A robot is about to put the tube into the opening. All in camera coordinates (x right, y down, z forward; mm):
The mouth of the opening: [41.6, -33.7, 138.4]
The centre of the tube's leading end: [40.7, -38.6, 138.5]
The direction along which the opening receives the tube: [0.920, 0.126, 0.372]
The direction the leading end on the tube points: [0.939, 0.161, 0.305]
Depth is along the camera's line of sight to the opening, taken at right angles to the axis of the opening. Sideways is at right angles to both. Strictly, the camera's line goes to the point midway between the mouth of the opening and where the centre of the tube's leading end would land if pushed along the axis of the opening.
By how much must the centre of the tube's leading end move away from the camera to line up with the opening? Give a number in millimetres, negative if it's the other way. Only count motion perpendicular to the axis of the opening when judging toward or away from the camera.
-2
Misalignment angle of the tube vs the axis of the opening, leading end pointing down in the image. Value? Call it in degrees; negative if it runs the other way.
0.4
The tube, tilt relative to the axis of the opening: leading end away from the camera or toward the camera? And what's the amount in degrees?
Toward, 4.5 degrees
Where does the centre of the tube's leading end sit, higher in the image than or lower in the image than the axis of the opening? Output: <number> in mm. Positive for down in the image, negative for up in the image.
-4
